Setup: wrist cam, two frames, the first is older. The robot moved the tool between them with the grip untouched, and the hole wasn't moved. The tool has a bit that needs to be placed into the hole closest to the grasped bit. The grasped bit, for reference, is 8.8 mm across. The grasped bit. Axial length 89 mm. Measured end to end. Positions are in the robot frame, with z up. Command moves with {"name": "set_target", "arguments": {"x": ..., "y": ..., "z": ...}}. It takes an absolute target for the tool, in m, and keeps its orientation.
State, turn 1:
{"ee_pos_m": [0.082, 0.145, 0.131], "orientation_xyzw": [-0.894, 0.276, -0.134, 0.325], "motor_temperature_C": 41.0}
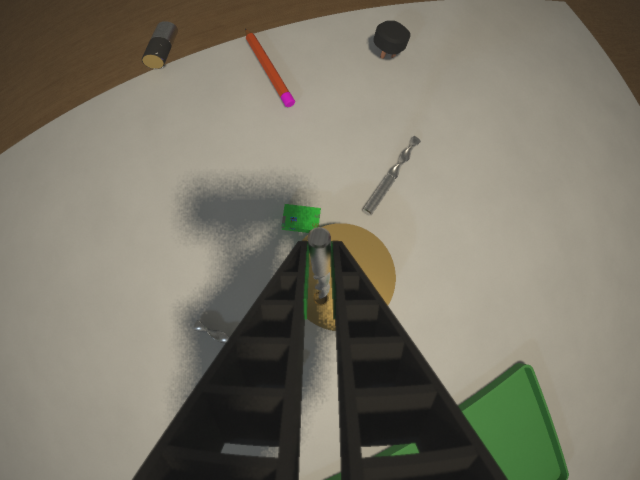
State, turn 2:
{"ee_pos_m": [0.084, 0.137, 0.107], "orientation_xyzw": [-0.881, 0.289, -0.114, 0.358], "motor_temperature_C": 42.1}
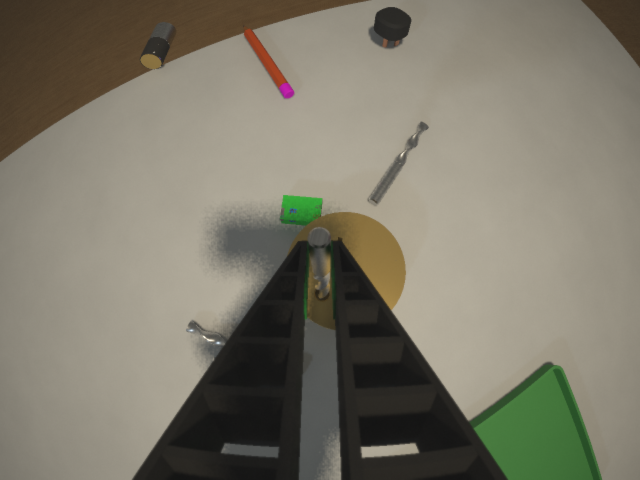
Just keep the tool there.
{"name": "set_target", "arguments": {"x": 0.084, "y": 0.137, "z": 0.107}}
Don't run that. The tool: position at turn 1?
[0.082, 0.145, 0.131]
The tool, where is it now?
[0.084, 0.137, 0.107]
